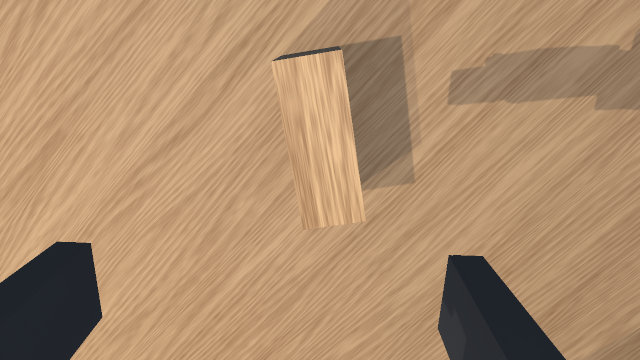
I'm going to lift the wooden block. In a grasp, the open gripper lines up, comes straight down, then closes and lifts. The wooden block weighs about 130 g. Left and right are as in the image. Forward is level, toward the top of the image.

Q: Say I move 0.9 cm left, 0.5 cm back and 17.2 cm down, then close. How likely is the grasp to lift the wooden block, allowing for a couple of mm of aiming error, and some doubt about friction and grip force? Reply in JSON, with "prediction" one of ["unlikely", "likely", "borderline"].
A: {"prediction": "borderline"}

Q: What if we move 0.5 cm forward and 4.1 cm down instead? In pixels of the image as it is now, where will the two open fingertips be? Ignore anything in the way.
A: (158, 195) and (410, 203)

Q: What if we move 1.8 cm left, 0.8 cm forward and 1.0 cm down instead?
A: (40, 229) and (362, 239)

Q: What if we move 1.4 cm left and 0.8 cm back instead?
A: (45, 312) and (381, 323)
